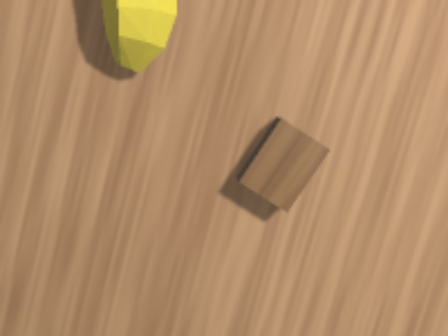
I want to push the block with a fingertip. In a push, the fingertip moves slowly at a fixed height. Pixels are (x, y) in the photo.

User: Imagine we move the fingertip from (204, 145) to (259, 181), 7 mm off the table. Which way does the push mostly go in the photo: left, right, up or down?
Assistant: right

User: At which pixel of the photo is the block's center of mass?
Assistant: (281, 164)

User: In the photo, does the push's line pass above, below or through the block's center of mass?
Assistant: Below it

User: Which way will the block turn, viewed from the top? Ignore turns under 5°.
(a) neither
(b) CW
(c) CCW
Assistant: c
